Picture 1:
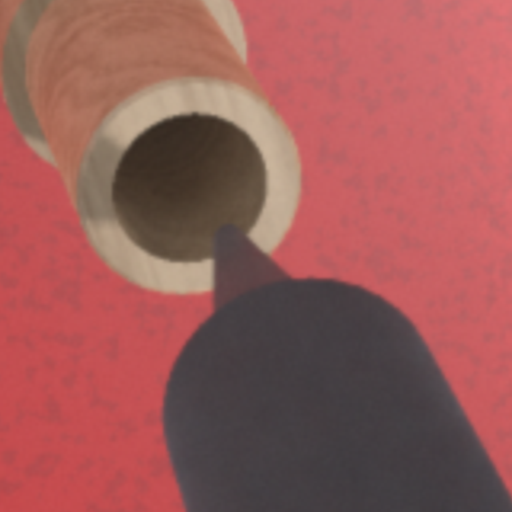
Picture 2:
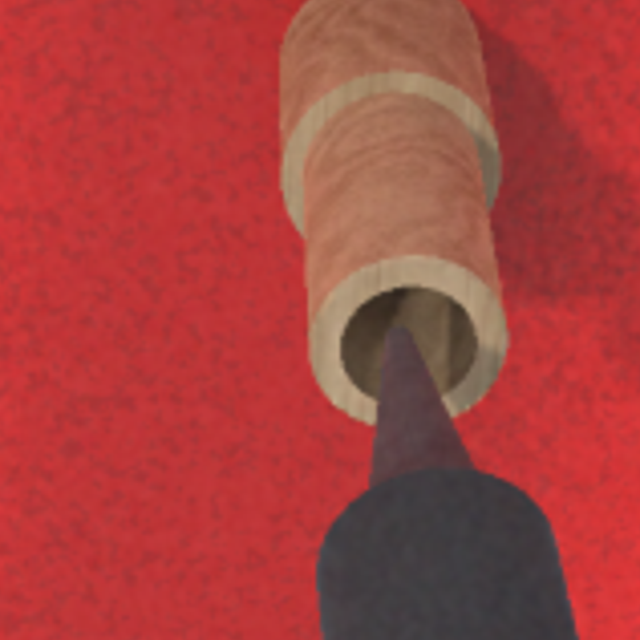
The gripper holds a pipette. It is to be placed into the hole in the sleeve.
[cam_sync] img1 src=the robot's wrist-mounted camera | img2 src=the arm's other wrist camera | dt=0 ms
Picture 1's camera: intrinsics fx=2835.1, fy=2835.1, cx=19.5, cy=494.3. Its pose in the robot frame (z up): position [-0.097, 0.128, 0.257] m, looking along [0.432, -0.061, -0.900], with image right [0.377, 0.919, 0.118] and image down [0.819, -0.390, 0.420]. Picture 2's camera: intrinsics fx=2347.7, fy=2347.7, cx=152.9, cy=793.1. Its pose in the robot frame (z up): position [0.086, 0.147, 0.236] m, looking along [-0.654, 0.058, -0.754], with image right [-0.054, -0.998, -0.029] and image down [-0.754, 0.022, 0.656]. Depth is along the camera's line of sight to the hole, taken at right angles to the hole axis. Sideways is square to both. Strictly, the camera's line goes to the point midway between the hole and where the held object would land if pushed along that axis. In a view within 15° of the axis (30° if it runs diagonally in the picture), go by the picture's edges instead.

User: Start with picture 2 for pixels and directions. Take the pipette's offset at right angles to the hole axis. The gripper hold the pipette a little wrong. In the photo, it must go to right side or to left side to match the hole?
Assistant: Right side
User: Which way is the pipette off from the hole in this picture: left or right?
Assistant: left
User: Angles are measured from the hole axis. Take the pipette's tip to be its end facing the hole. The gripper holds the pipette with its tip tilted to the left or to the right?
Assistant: The tip is tilted to the left.
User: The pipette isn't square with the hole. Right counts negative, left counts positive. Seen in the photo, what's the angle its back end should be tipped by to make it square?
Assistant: 2°
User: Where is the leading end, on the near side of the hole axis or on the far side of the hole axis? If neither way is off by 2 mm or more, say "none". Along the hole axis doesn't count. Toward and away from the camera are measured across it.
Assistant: near side
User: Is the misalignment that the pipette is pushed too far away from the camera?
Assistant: No
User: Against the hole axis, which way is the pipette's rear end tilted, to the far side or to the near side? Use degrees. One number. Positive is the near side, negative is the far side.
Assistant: -1
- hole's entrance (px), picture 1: (190, 188)
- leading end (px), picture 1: (228, 238)
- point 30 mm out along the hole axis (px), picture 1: (269, 336)
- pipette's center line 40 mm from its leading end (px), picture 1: (321, 457)
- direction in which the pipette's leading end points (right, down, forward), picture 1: [-0.08, -0.42, 0.91]
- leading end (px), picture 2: (398, 337)
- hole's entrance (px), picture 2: (408, 347)
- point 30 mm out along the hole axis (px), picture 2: (428, 547)
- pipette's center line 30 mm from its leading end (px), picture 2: (433, 548)
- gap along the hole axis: 4.0 mm
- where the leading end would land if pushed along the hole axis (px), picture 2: (396, 314)
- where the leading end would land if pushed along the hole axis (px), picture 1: (218, 220)
